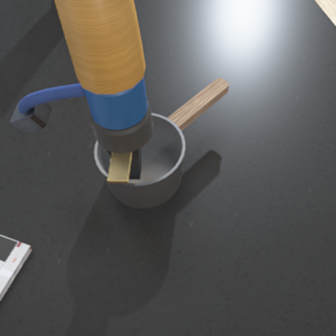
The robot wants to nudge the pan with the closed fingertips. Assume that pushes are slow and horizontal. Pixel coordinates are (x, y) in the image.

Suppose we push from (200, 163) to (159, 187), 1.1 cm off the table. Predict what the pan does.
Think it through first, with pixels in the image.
In the image, it goes mostly left.
The center of mass is at (147, 161). Projected to the push's height, it's at (148, 167).
The push's line passes below the center of mass.
Pushing left, below the center of mass, turns it clockwise.
Answer: It slides, and turns clockwise by about 35° (seen from above).
